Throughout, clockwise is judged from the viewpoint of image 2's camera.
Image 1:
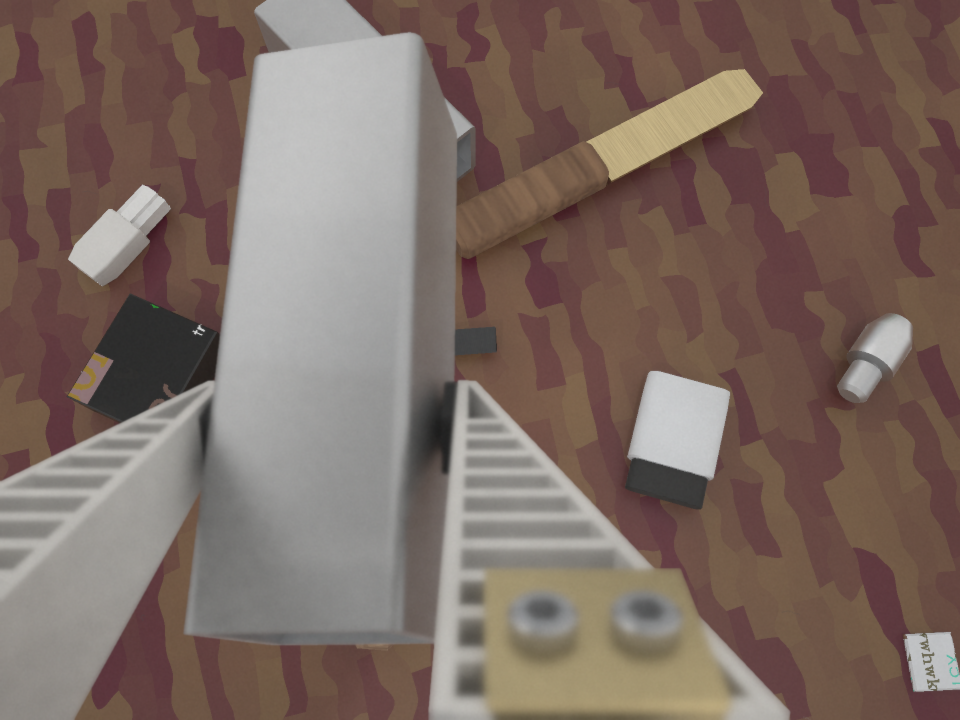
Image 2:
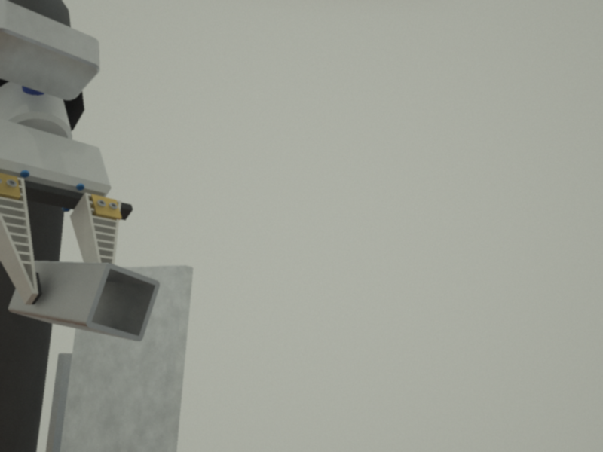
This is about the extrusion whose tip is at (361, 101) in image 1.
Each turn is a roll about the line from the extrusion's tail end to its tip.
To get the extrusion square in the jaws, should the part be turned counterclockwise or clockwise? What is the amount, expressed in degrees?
11 degrees counterclockwise
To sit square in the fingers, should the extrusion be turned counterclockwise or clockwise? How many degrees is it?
11 degrees counterclockwise
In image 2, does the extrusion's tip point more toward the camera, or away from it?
toward
